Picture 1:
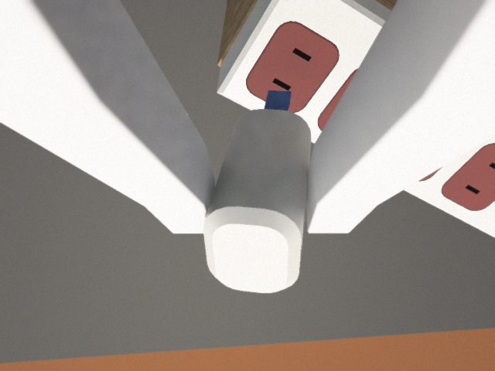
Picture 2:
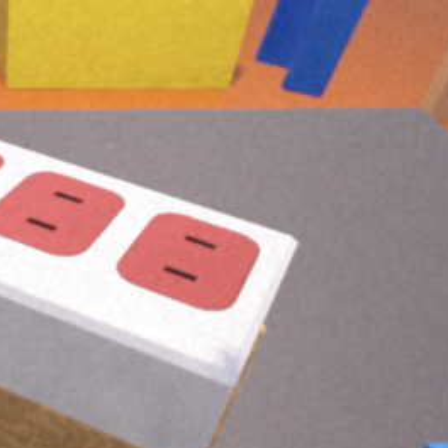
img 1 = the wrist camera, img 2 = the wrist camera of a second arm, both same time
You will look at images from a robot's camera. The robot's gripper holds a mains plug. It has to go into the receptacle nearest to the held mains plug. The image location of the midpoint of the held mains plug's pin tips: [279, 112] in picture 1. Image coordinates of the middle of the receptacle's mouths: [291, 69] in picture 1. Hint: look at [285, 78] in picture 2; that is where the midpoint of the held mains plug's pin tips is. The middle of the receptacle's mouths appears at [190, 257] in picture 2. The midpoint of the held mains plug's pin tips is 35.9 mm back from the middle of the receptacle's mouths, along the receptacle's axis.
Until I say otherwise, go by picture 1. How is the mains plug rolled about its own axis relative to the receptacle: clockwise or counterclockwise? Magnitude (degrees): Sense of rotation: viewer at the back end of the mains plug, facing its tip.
Counterclockwise, 31.2°

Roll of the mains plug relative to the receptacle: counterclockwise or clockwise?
Counterclockwise

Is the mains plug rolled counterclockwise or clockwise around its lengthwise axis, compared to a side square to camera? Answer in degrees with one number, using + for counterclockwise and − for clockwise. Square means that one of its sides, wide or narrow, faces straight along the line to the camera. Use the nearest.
8.5

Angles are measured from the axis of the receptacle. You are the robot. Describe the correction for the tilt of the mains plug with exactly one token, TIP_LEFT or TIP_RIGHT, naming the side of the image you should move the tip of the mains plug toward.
TIP_LEFT

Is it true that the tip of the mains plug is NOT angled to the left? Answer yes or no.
yes

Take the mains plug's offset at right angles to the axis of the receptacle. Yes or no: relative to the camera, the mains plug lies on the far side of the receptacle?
No

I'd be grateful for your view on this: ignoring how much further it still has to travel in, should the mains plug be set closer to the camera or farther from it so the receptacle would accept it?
farther

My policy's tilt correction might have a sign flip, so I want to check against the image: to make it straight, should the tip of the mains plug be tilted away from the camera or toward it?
The tip should be tilted away from the camera.

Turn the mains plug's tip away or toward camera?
away

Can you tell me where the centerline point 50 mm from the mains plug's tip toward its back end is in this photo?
[254, 241]

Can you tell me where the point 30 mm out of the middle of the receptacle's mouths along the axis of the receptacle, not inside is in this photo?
[297, 112]

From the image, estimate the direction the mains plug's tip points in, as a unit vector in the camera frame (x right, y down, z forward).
[0.15, -0.65, 0.75]

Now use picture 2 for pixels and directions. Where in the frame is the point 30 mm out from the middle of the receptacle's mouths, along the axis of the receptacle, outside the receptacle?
[234, 106]

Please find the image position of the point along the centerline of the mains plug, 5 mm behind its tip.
[301, 43]

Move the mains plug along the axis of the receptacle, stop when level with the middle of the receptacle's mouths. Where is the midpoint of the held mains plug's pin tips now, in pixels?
[221, 268]

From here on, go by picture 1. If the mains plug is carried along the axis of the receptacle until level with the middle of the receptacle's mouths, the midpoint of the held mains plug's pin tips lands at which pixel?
[275, 60]
